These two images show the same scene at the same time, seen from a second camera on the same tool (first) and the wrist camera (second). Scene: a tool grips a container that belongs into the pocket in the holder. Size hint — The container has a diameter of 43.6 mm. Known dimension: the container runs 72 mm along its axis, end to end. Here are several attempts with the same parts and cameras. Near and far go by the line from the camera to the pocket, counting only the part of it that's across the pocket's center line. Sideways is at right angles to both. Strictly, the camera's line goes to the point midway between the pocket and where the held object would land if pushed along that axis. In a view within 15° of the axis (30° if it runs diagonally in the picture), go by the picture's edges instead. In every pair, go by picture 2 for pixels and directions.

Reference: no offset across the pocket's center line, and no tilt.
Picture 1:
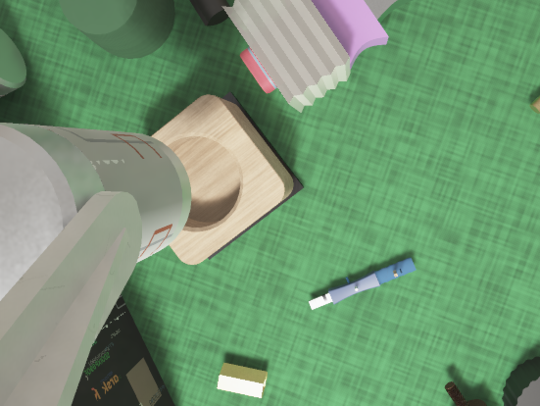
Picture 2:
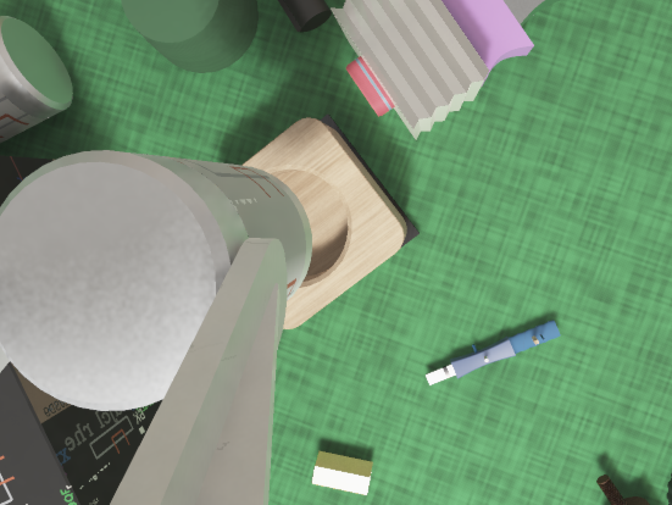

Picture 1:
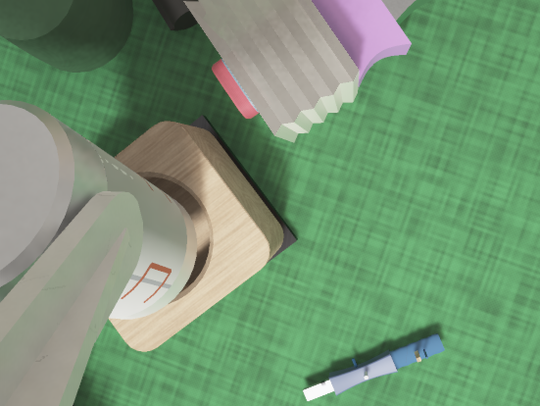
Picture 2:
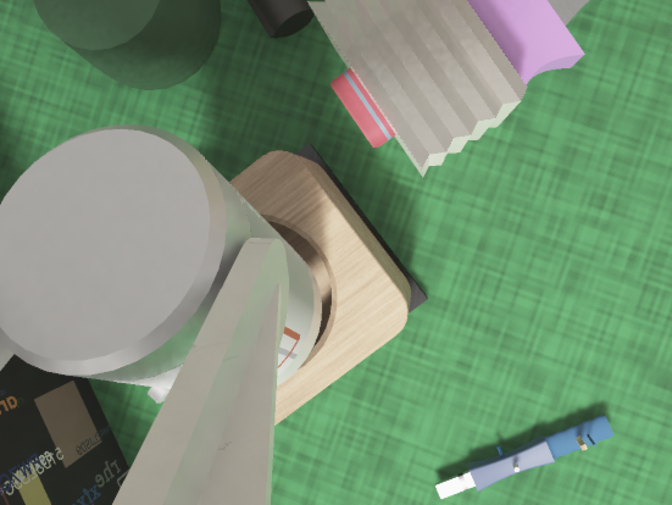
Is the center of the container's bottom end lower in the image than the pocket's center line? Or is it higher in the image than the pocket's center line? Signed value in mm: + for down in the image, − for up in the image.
3.2
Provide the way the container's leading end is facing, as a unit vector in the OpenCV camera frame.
[0.14, 0.34, 0.93]
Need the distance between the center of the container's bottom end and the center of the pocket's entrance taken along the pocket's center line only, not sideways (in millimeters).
7.2 mm

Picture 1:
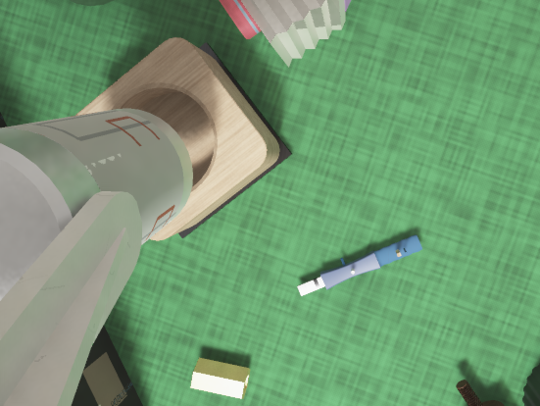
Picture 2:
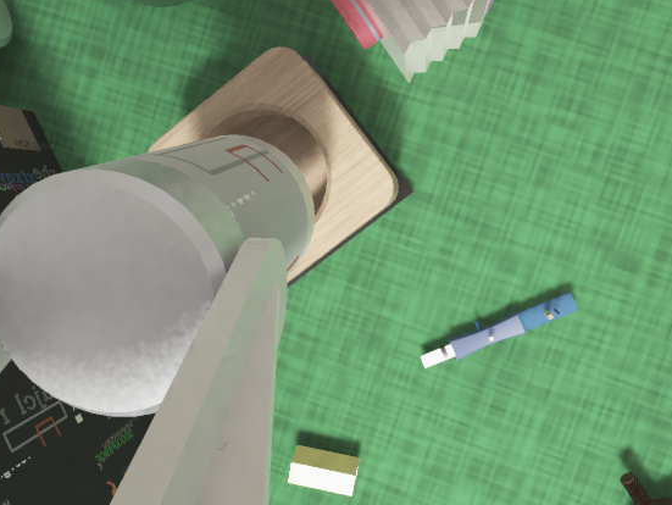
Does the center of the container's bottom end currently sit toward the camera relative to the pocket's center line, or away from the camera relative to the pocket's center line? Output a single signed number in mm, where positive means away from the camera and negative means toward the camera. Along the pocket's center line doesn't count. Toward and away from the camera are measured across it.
-2.4
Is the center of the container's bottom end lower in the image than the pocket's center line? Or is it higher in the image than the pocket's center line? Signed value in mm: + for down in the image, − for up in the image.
10.3
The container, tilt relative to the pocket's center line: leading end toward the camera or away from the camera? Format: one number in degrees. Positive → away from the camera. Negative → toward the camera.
-1
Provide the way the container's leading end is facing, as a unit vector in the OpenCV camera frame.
[0.10, -0.21, 0.97]
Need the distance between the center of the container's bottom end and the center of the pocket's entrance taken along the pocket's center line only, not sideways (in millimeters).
28.7 mm

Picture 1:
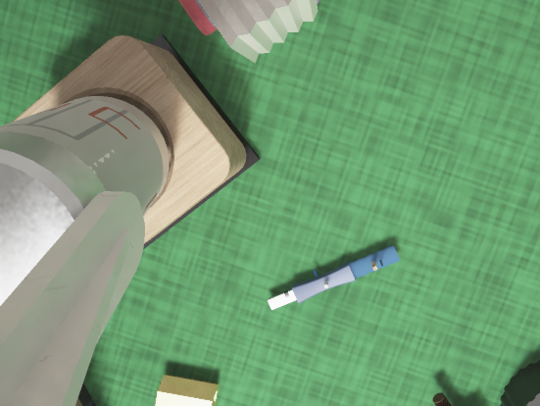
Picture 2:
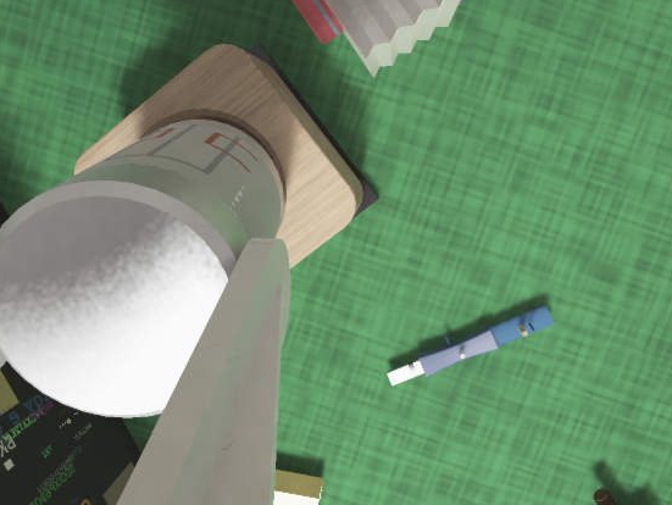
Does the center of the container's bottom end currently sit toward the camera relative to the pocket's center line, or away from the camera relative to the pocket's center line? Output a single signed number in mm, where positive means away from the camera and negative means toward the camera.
-2.8
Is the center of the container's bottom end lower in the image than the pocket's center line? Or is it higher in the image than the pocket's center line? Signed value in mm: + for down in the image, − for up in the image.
1.0
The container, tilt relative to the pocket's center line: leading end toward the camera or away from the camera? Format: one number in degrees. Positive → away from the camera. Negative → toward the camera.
3
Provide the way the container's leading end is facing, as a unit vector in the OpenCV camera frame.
[-0.06, -0.29, 0.95]
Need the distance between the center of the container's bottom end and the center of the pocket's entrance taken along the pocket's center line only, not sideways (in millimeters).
7.3 mm
